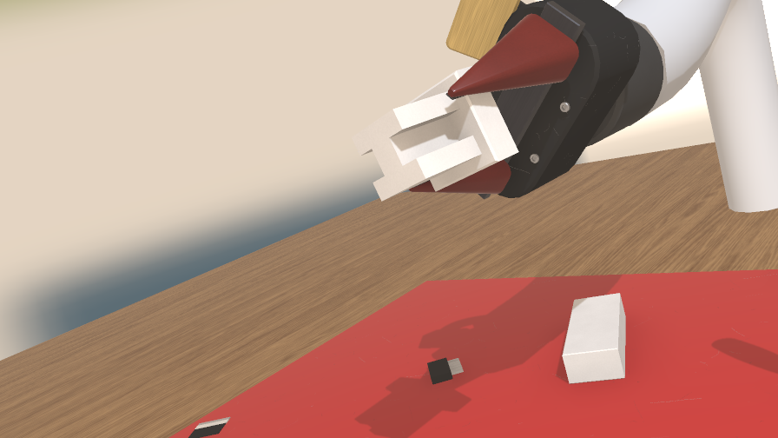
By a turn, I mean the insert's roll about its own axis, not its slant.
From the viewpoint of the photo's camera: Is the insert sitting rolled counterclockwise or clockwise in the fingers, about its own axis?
Clockwise
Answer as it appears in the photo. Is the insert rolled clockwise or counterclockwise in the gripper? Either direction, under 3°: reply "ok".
Clockwise
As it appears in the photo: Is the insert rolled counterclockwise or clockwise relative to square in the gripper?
Clockwise
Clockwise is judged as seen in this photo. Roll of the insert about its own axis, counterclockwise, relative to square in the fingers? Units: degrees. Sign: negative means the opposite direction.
-29.6
